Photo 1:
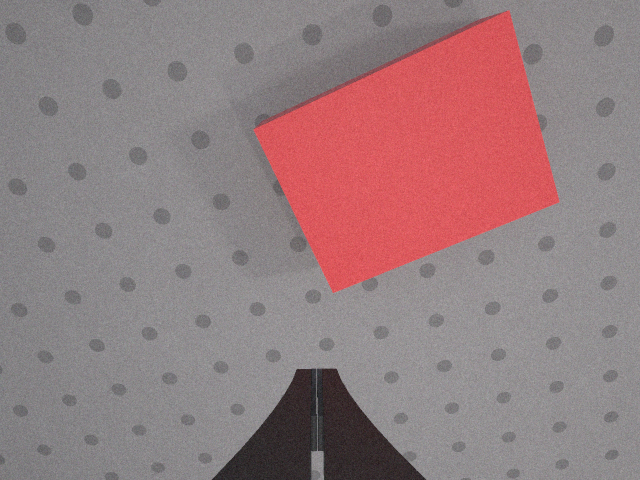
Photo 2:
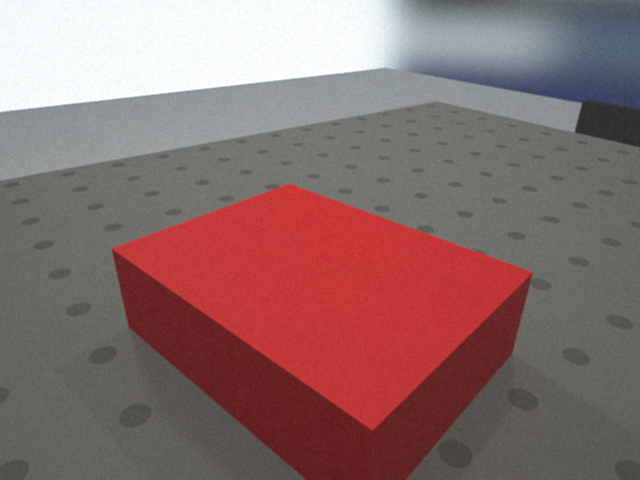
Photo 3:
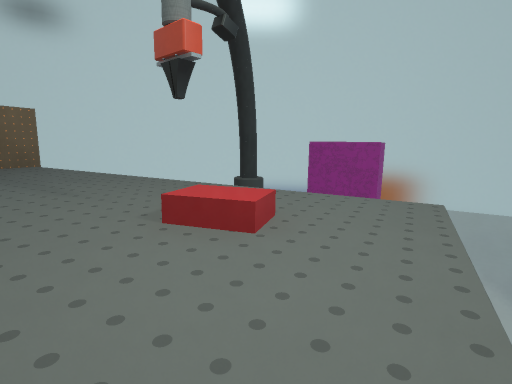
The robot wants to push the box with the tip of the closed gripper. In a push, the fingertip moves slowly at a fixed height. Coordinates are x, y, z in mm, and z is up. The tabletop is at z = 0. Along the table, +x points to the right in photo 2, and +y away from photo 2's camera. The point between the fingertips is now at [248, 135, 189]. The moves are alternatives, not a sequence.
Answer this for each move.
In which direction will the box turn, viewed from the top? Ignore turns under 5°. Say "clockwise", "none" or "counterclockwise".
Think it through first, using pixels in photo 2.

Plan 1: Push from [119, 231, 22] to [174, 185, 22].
Center of mass: [314, 301]
Path: [192, 240] to [282, 286]
The line of the push goes through the center of mass.
That leaves almost no lever to turn it.
Answer: none

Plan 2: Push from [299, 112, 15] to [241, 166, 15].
Center of mass: [314, 301]
Path: [611, 414] to [424, 322]
Looking along the push, its line passes 30 mm right of the center of mass.
Pushing on the right turns it counterclockwise.
Answer: counterclockwise

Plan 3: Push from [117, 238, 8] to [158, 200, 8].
Center of mass: [314, 301]
Path: [193, 255] to [255, 291]
The line of the push goes through the center of mass.
That leaves almost no lever to turn it.
Answer: none

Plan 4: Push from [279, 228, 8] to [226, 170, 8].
Center of mass: [314, 301]
Path: [468, 267] to [389, 329]
Looking along the push, its line passes 27 mm left of the center of mass.
Pushing on the left turns it clockwise.
Answer: clockwise

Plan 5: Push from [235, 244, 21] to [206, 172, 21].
Center of mass: [314, 301]
Path: [391, 234] to [349, 303]
Looking along the push, its line passes 15 mm left of the center of mass.
Pushing on the left turns it clockwise.
Answer: clockwise

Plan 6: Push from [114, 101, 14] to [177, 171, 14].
Center of mass: [314, 301]
Path: [91, 439] to [287, 317]
Looking along the push, its line passes 9 mm left of the center of mass.
Pushing on the left turns it clockwise.
Answer: clockwise
